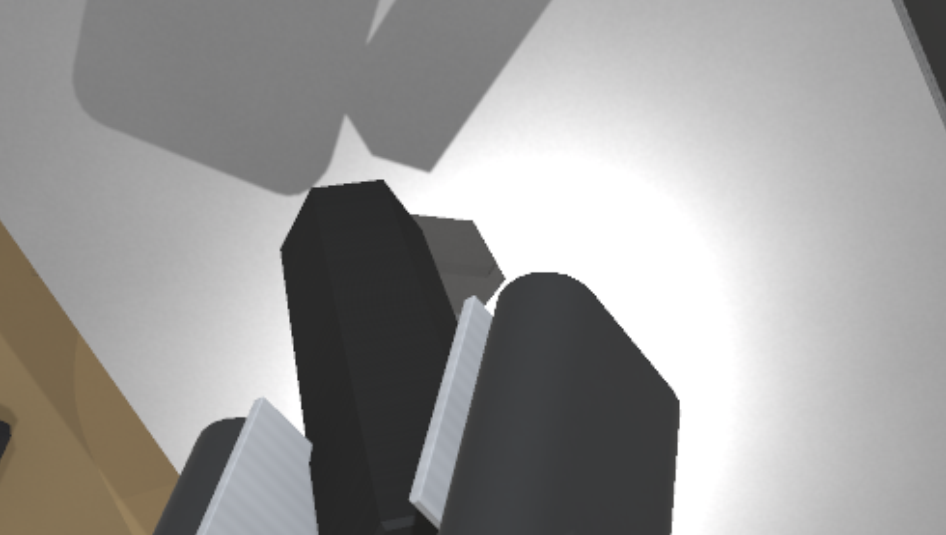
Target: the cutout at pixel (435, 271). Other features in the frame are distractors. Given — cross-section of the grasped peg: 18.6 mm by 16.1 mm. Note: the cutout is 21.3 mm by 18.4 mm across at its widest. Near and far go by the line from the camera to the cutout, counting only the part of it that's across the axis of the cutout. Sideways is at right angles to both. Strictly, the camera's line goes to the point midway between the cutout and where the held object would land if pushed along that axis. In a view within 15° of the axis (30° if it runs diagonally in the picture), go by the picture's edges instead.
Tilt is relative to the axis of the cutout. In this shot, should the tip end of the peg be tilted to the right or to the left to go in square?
It should be tilted to the right.
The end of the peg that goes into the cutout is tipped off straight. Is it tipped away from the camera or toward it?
away
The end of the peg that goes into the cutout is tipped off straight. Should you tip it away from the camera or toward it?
toward
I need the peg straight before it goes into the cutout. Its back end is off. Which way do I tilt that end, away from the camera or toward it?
Away from the camera.
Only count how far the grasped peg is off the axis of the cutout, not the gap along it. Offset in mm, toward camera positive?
8.8 mm
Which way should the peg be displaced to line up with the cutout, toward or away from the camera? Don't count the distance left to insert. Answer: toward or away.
away
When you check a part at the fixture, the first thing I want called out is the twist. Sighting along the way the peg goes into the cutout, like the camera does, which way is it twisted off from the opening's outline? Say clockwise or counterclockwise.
counterclockwise
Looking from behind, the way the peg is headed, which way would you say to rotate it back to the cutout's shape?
Clockwise.
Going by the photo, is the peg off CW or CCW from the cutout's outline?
It's off 5.7° CCW.
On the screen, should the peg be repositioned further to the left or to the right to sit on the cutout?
It should be repositioned further to the right.
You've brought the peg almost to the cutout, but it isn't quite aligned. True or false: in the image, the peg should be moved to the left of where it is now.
False
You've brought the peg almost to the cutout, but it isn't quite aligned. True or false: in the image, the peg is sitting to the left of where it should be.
True
